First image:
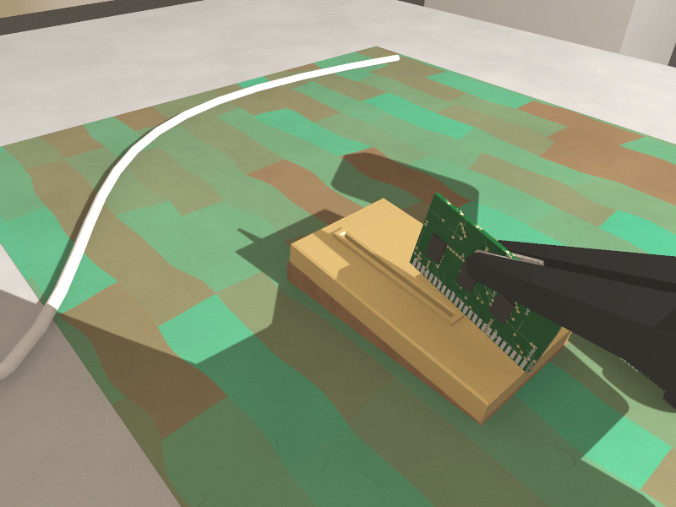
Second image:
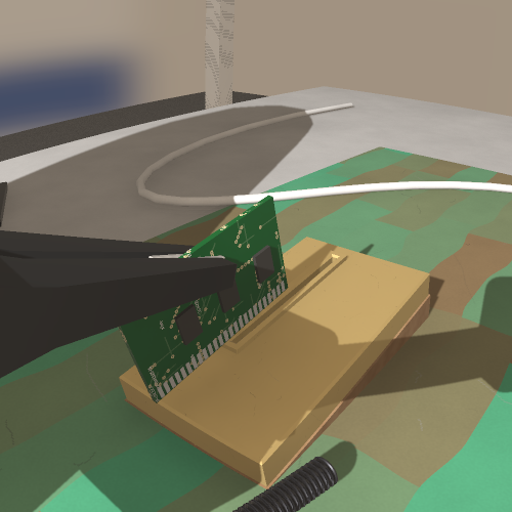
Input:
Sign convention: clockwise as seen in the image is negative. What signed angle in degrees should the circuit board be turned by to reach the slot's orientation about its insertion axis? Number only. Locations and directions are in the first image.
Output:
4
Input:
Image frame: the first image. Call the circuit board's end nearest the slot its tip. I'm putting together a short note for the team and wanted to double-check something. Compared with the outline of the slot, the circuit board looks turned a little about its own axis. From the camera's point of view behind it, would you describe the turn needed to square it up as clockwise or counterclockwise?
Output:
Counterclockwise
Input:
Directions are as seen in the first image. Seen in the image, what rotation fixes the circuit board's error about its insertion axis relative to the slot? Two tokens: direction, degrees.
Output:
anticlockwise 4
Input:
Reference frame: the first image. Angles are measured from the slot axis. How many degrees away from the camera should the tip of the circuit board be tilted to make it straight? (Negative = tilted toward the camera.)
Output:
-3°
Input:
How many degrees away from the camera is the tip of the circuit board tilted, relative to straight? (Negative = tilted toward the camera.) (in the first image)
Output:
3°
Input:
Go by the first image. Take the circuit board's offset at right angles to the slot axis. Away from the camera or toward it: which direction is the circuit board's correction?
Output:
Away from the camera.
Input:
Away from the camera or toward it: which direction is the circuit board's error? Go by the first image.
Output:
Toward the camera.
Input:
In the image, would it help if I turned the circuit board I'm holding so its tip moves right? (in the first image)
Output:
Yes
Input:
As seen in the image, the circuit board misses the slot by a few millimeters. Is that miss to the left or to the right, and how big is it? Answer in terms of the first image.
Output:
To the right, 27 mm
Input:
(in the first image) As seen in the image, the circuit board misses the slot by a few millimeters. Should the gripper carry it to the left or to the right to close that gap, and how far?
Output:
To the left, 27 mm
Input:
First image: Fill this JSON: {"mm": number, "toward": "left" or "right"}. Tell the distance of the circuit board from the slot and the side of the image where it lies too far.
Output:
{"mm": 27, "toward": "right"}
